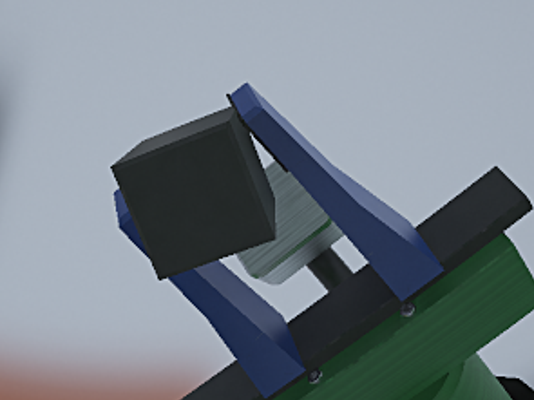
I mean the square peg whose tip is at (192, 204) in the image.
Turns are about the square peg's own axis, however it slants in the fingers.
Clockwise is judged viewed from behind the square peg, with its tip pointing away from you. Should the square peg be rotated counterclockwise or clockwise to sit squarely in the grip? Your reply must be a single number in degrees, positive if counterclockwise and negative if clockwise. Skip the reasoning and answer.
-18

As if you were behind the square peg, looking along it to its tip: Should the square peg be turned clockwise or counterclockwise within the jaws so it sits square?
Clockwise

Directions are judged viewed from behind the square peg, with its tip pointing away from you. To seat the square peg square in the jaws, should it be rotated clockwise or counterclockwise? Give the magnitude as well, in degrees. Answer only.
18 degrees clockwise

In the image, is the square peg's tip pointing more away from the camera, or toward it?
Toward
